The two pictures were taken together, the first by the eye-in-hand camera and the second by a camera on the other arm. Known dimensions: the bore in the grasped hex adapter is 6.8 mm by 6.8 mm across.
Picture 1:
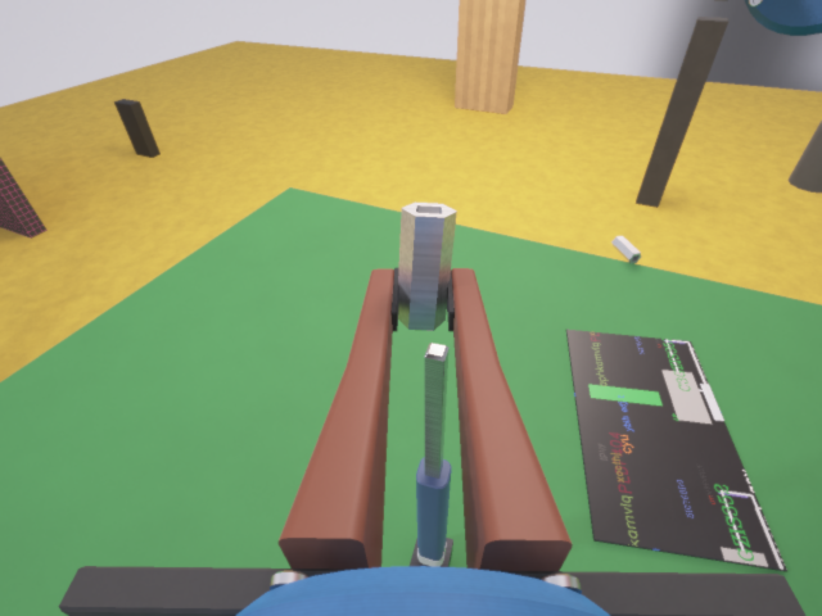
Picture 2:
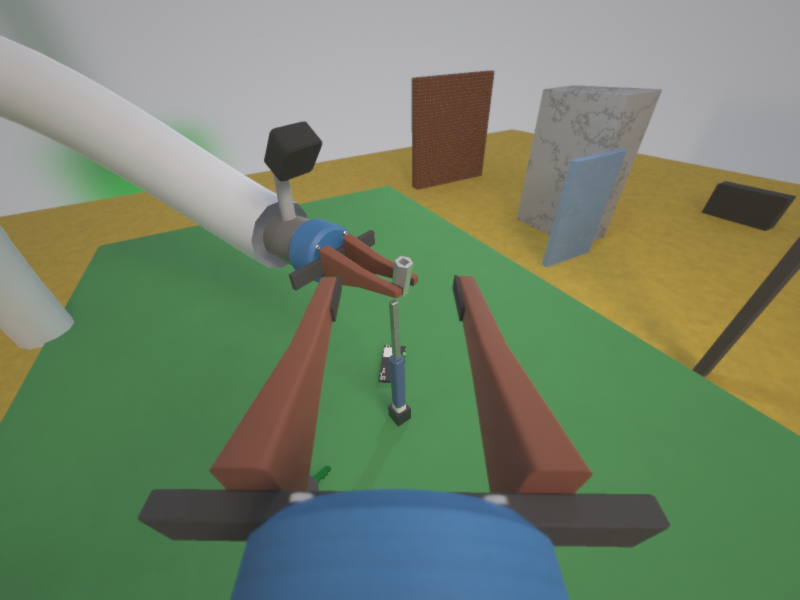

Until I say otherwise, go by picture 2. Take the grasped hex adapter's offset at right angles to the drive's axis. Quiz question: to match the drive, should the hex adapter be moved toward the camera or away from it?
Toward it
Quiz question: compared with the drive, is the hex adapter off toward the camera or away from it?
Away from it
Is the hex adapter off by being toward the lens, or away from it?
Away from the lens, 1.5 mm.
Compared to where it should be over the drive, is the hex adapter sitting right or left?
right
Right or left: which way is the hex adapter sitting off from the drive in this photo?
right
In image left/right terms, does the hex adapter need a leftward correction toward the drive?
Yes
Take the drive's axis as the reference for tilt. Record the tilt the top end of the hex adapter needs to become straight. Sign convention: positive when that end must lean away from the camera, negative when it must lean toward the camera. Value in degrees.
11°
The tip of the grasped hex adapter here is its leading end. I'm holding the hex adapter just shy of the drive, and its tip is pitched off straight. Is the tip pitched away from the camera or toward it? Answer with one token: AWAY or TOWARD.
AWAY
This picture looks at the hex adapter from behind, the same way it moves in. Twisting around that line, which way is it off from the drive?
Counterclockwise.
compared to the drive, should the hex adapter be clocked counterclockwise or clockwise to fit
clockwise
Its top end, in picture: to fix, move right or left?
left
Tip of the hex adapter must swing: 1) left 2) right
2
